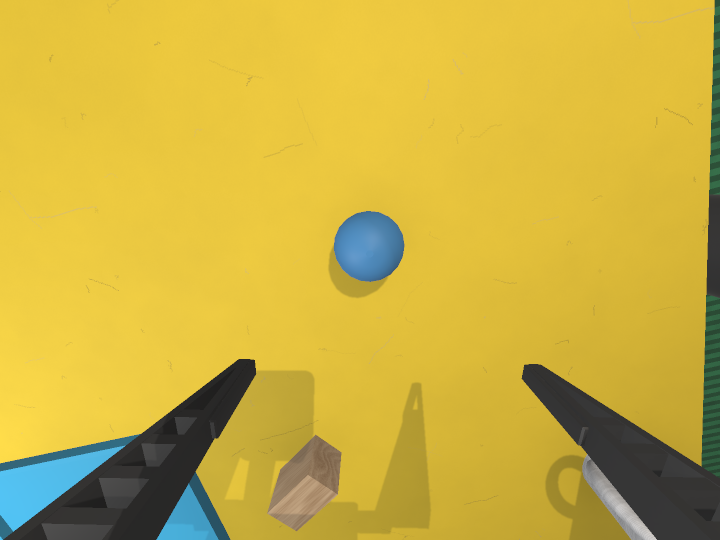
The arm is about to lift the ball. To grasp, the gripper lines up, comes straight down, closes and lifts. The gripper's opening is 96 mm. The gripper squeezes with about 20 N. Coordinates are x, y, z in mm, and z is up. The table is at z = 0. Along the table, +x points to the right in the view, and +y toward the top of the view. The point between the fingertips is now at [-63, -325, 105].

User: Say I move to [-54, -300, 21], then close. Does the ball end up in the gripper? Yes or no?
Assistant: Yes

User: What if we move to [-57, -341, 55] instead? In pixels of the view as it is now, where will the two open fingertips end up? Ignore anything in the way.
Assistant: [303, 337] and [479, 340]

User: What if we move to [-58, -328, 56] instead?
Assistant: [299, 316] and [481, 319]

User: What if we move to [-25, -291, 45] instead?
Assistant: [361, 244] and [542, 246]

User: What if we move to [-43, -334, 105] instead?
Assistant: [311, 387] and [572, 391]
